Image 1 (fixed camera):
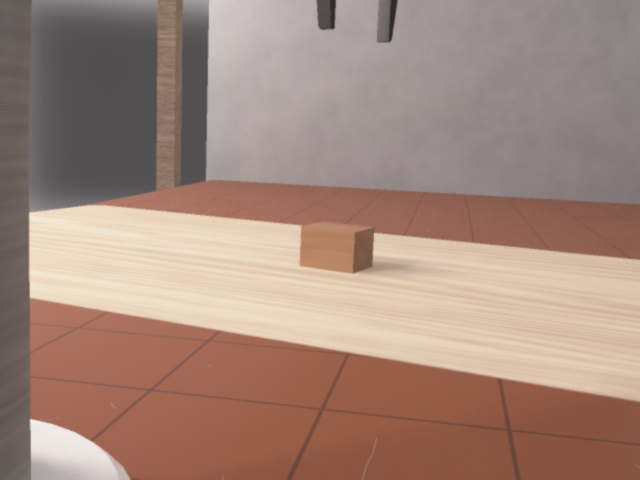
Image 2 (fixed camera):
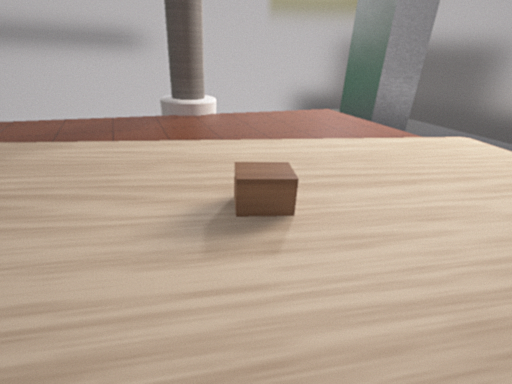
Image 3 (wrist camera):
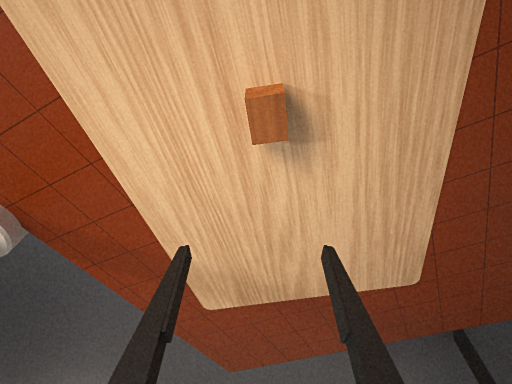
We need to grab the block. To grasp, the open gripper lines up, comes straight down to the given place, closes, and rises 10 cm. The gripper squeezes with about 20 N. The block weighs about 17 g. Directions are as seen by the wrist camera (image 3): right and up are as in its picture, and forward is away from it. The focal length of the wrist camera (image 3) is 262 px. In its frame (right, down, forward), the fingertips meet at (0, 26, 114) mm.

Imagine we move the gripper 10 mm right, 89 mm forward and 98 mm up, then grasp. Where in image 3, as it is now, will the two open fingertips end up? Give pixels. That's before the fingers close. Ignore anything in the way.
(232, 98) and (305, 98)

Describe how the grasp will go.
It's held firmly, and lifts cleanly.

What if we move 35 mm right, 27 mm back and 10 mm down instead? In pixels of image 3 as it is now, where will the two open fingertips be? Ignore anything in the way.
(277, 298) and (449, 298)

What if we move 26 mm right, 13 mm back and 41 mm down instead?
(249, 363) and (397, 364)

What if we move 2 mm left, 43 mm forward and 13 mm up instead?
(204, 213) and (299, 213)

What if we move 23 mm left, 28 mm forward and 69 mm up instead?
(161, 112) and (267, 112)

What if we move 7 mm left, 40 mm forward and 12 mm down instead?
(195, 255) and (292, 255)

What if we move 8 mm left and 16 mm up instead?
(172, 214) and (303, 214)
